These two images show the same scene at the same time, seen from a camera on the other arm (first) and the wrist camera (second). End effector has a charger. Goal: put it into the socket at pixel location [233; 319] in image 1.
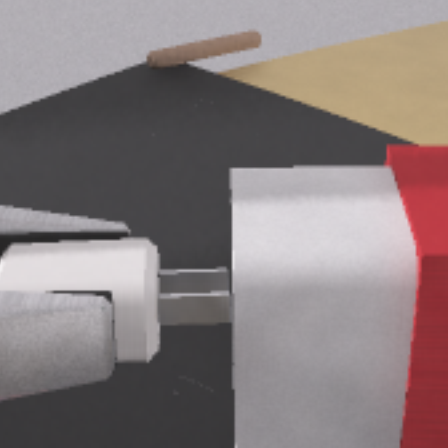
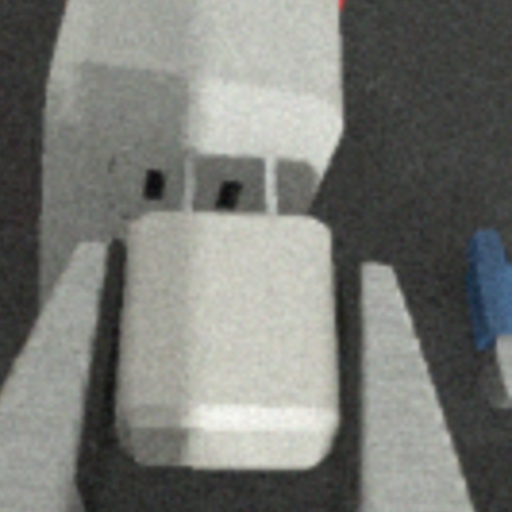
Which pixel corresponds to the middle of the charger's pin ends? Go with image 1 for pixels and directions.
[229, 294]
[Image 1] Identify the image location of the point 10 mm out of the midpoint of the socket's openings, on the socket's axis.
[187, 320]
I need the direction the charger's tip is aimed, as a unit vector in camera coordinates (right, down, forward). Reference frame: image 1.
[1.00, -0.03, 0.01]
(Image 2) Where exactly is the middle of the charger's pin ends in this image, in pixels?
[230, 163]
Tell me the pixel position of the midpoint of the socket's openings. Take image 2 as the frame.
[191, 190]
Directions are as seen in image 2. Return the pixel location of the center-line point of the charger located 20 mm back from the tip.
[228, 266]
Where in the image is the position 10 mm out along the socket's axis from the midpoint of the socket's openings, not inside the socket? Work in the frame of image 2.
[187, 238]
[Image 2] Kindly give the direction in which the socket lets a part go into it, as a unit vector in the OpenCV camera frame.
[0.02, -0.88, 0.47]
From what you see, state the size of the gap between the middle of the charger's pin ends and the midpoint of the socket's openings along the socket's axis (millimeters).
0.7
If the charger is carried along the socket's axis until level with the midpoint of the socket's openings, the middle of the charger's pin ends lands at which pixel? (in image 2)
[230, 160]
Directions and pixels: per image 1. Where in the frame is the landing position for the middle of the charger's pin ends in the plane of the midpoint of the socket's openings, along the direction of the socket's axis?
[233, 294]
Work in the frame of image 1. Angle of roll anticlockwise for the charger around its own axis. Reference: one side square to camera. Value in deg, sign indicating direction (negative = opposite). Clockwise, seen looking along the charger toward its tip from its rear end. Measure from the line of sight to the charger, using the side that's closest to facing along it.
-24.0
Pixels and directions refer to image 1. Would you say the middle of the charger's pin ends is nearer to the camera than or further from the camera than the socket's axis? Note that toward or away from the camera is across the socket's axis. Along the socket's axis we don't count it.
Nearer
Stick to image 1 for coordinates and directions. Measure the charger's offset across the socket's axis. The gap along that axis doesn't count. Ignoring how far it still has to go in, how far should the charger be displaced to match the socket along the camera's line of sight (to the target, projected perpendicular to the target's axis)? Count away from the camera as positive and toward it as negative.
+9.2 mm
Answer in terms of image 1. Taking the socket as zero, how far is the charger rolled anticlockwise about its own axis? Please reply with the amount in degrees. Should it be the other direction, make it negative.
8.3
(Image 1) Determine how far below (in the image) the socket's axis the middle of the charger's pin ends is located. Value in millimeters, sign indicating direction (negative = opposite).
-5.3
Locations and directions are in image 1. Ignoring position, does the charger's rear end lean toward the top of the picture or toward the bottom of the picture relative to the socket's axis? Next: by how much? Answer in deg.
0.9° down
